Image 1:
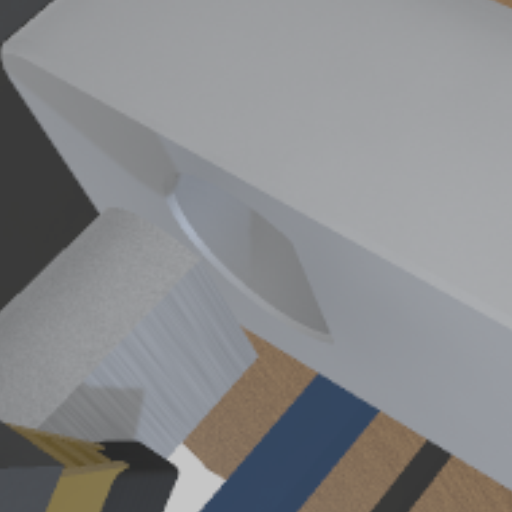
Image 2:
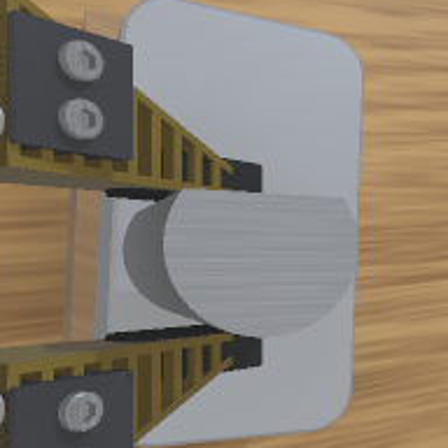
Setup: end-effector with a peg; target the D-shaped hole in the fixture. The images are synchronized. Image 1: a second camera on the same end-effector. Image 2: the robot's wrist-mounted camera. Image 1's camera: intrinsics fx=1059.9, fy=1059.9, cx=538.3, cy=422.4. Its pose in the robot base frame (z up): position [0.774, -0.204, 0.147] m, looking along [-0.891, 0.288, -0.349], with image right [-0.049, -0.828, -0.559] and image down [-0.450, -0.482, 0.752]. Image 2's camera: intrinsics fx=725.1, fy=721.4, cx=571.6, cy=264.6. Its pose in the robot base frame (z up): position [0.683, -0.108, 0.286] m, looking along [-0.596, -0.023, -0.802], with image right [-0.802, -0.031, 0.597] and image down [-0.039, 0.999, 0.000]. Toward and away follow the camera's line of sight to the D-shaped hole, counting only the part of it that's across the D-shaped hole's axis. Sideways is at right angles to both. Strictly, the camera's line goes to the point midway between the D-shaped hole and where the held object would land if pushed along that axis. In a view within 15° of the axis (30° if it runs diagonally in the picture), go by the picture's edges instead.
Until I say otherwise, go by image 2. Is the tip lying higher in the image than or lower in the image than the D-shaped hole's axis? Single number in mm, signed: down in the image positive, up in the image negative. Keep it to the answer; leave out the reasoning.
-1
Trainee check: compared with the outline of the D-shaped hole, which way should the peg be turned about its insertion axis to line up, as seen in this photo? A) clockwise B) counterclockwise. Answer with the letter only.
A
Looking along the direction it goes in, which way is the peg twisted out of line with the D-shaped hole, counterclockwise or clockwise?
It's twisted 2° counterclockwise out of line.
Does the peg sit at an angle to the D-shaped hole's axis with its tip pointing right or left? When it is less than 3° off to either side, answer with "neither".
neither
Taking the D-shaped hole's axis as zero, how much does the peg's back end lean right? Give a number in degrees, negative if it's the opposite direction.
0
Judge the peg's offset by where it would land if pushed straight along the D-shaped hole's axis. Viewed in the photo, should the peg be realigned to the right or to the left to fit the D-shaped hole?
Right
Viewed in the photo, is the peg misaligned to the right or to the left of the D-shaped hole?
Left
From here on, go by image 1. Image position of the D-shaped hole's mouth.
[257, 263]
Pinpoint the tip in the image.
[188, 285]
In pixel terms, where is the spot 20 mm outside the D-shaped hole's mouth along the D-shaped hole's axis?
[166, 361]
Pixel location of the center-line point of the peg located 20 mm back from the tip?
[85, 393]
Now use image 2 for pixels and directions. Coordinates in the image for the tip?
[198, 251]
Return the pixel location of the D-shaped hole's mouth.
[228, 254]
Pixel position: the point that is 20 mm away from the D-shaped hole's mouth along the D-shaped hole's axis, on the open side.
[248, 253]
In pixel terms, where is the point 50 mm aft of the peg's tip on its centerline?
[254, 246]
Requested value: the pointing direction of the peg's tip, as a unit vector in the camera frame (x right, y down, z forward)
[-0.60, 0.00, 0.80]
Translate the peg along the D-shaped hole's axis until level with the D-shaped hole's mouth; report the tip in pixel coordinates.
[189, 252]
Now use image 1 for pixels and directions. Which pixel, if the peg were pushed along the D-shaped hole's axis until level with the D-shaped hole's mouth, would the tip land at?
[242, 229]
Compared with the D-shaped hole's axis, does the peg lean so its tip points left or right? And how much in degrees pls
0°
